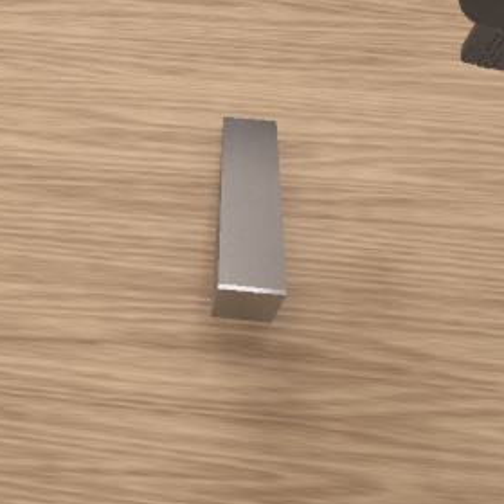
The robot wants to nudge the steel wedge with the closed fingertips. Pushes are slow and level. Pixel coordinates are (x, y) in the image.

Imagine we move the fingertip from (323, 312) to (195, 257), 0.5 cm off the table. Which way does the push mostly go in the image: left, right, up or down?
left

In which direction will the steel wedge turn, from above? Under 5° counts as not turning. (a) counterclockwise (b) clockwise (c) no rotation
b
